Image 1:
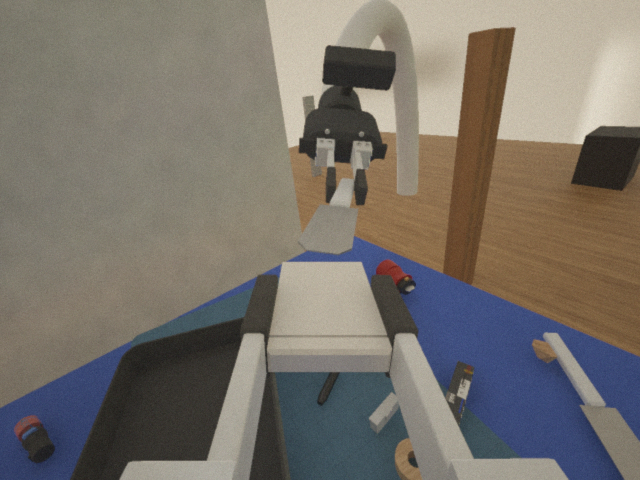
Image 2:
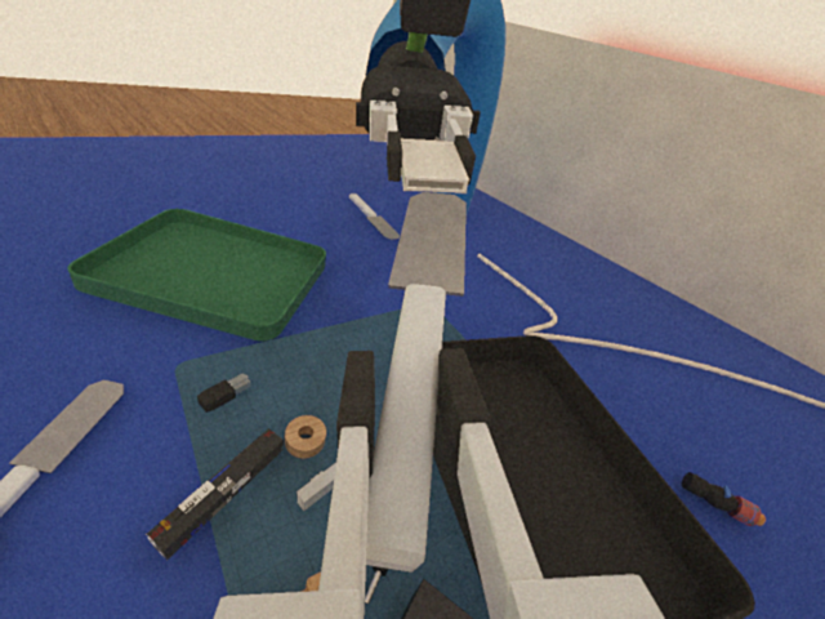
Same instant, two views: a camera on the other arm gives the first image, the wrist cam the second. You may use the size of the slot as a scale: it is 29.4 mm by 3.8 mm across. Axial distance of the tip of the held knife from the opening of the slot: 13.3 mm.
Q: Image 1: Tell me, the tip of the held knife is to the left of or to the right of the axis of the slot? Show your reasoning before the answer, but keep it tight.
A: Leading end at (322, 252), slot at (321, 269)
Gap along the axis ≈ 13.3 mm
Pushed straight in, it lands at (323, 265)
Its miss has a component of 1.8 px right
Scale that way ≈ 2.31 px/mm
Offset = 1.8 / 2.31 = 0.8 mm
Answer: Right
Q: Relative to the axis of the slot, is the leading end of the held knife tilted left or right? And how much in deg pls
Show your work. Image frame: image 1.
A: Leading end at (322, 252)
50 mm back along its center line: (334, 218)
If it were straight, that would be at (318, 218)
The difference has a component of 15.8 px right
At about 1.59 px/mm, that's 15.8 / 1.59 = 9.9 mm
Its tail end leans asin(9.9 / 50) = 11° that way, so its leading end points left
Answer: 11 degrees left
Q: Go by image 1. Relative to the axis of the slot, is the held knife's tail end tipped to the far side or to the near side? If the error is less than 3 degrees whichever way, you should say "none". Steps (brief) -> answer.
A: Leading end at (322, 252)
50 mm back along its center line: (334, 218)
If it were straight, that would be at (318, 218)
The difference has a component of 1.5 px to the far side
At about 1.5 px/mm, that's 1.5 / 1.5 = 1.0 mm
Its tail end leans asin(1.0 / 50) = 1° that way, so its leading end points to the near side
Answer: none
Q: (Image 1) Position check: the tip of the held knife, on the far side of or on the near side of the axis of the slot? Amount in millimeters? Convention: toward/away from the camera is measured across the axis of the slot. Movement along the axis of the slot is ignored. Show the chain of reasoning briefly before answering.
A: Image 1: leading end at (322, 252), slot at (321, 269)
Image 2: leading end at (438, 194), slot at (436, 185)
Let g be the gap along the axis, d the offset away from image 1's camera, and s the offset to the right in image 1
s ≈ 0.8 mm
In image 1 it looks 8.1 mm out along the axis: 0.49 g - 0.87 d + 0.01 s = 8.1
In image 2 it looks 4.5 mm out along the axis: 0.47 g + 0.78 d - 0.42 s = 4.5
Solving: g = 13.3 mm, d = -1.8 mm
Answer: 1.8 mm to the near side
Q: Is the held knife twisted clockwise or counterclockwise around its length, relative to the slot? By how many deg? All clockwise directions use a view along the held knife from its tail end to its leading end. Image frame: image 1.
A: 3 degrees counterclockwise
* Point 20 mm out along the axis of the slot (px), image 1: (320, 250)
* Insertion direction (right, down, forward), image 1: [0.01, 0.38, -0.92]
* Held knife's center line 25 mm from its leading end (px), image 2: (435, 219)
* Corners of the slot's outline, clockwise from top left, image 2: (408, 180), (464, 183), (462, 189), (408, 187)
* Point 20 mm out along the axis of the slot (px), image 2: (441, 204)
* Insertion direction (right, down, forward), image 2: [-0.07, -0.69, 0.72]
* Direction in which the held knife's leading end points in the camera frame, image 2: [0.13, -0.68, 0.72]
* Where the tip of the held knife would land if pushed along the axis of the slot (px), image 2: (435, 181)
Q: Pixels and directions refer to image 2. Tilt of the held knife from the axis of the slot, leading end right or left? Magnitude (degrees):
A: 11 degrees right
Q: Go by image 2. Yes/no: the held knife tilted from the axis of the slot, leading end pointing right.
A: Yes
